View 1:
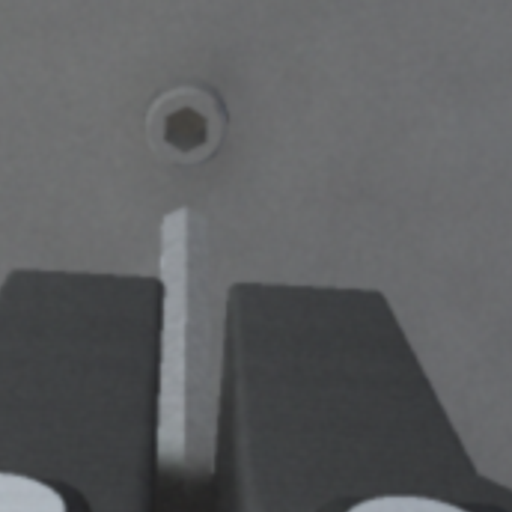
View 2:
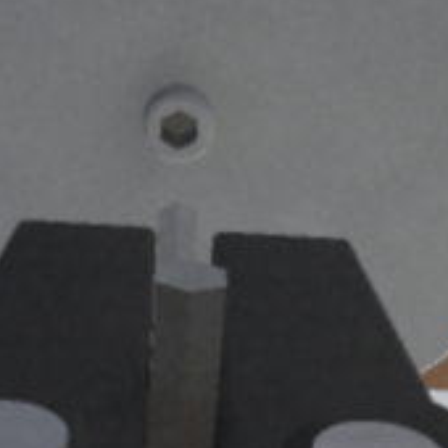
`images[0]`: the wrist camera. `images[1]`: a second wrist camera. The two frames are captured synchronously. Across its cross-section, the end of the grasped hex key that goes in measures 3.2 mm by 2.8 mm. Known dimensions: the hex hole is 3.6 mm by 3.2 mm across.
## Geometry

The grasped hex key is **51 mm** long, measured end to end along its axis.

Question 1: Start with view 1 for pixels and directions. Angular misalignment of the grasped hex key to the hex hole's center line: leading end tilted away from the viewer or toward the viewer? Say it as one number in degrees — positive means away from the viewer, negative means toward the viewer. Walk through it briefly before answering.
Leading end at (184, 229)
30 mm back along its center line: (182, 443)
If it were straight, that would be at (179, 443)
The difference has a component of 0.1 px away from the viewer
At about 18.1 px/mm, that's 0.1 / 18.1 = 0.0 mm
Its back end leans asin(0.0 / 30) = 0° that way
Answer: 0

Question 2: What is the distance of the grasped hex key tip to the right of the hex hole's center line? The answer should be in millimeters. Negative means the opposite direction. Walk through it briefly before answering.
Leading end at (184, 229), hex hole at (185, 129)
Gap along the axis ≈ 20.9 mm
Pushed straight in, it lands at (186, 131)
Its miss has a component of 0.6 px to the right
Scale that way ≈ 13.39 px/mm
Offset = 0.6 / 13.39 = 0.0 mm
Answer: 0.0

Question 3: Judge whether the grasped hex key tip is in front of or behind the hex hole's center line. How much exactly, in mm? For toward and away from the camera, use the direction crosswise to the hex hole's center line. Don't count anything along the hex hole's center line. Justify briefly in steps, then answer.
View 1: leading end at (184, 229), hex hole at (185, 129)
View 2: leading end at (177, 220), hex hole at (178, 130)
Let g be the gap along the axis, d the offset away from view 1's camera, and s the offset to the right in view 1
s ≈ 0.0 mm
In view 1 it looks 6.3 mm out along the axis: 0.3 g + 0.96 d = 6.3
In view 2 it looks 6.5 mm out along the axis: 0.32 g - 0.95 d - 0.01 s = 6.5
Solving: g = 20.6 mm, d = 0.1 mm
Answer: 0.1 mm behind
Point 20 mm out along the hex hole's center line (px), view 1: (183, 222)
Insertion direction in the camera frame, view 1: [0.00, -0.46, 0.89]
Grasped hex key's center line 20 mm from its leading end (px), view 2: (173, 339)
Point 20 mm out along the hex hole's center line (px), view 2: (177, 217)
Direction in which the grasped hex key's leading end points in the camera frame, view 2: [0.01, -0.46, 0.89]
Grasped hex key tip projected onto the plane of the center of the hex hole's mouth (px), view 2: (178, 129)
